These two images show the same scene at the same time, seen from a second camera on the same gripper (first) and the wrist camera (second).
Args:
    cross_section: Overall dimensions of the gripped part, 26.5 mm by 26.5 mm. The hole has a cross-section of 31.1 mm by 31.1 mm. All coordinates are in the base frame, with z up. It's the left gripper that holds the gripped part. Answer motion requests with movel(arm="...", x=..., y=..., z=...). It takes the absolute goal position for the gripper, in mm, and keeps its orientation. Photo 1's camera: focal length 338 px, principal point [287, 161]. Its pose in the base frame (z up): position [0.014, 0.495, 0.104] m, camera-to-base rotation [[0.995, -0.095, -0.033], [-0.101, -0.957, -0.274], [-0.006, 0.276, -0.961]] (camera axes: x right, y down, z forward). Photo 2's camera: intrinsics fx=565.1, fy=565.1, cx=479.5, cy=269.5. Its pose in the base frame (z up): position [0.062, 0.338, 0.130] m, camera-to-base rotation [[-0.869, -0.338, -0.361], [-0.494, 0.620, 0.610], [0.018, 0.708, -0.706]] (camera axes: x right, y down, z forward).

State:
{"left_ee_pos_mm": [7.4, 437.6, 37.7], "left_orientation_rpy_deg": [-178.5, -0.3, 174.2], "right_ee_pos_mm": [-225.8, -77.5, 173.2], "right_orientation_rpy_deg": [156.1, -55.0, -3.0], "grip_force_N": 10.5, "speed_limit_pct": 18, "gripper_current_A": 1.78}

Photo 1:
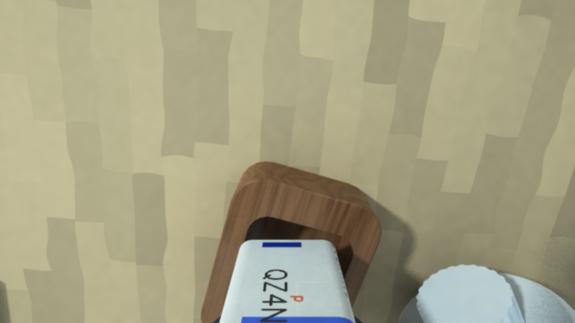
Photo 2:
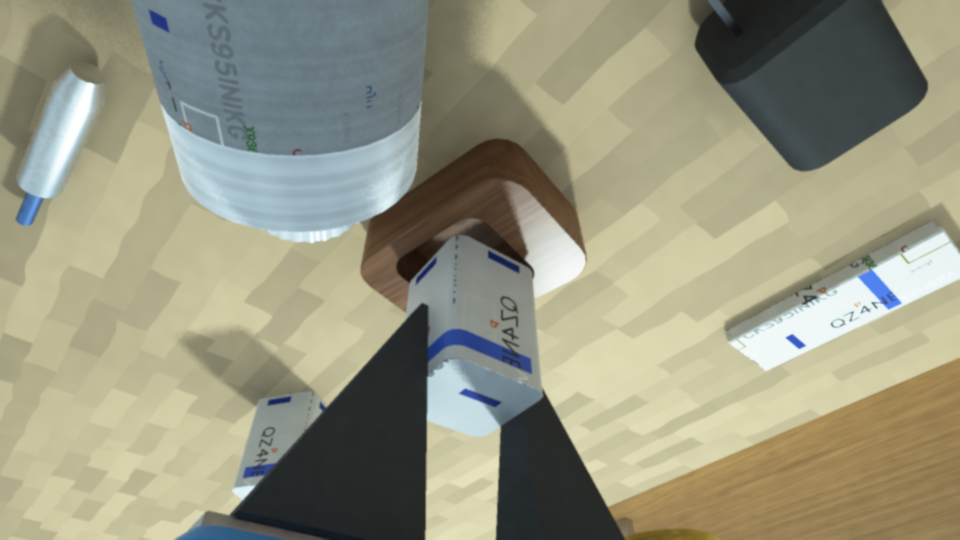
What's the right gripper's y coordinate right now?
-77.5
